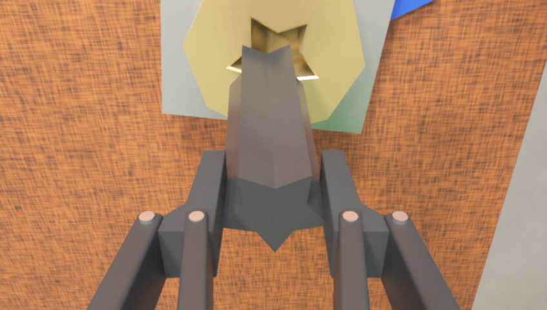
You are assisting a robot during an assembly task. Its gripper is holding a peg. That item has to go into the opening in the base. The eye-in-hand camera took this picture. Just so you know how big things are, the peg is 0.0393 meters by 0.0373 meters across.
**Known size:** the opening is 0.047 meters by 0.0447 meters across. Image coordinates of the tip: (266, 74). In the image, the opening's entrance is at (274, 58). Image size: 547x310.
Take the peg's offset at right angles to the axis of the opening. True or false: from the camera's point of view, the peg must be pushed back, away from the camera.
False

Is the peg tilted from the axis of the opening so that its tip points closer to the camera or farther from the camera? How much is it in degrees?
4° closer

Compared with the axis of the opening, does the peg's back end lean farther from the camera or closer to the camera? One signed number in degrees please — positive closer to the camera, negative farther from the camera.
-4

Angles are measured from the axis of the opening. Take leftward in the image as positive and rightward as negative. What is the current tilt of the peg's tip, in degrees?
2°

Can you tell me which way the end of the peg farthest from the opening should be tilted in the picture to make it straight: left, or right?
Left

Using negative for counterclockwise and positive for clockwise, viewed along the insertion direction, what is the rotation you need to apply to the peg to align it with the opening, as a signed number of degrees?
+7°

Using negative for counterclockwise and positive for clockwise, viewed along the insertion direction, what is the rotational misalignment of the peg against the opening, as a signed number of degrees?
-7°

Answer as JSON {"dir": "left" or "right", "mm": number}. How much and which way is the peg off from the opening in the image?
{"dir": "left", "mm": 4.1}

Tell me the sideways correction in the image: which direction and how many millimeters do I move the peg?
Right, 4.1 mm
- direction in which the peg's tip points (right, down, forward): [-0.04, -0.60, 0.80]
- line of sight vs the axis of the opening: 22°
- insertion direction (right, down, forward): [0.00, -0.55, 0.84]
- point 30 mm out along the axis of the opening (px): (274, 82)
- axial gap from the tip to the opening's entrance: 7.5 mm
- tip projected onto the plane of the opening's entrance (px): (266, 68)
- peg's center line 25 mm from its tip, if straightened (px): (265, 95)
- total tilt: 5°
